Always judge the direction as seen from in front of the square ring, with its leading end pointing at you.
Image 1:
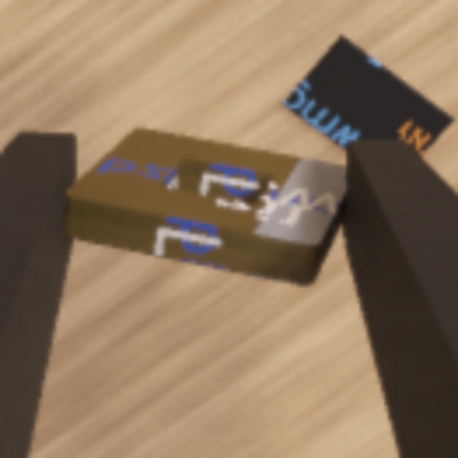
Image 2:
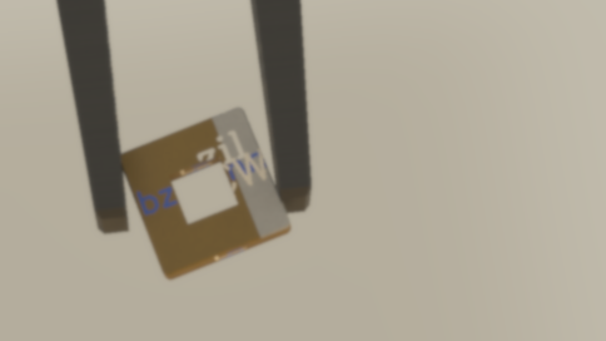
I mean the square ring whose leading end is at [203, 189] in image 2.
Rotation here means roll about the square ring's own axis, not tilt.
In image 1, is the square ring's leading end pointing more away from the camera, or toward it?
Away
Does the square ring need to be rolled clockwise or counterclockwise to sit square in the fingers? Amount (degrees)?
Clockwise, 15°
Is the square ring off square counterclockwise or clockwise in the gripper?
Counterclockwise
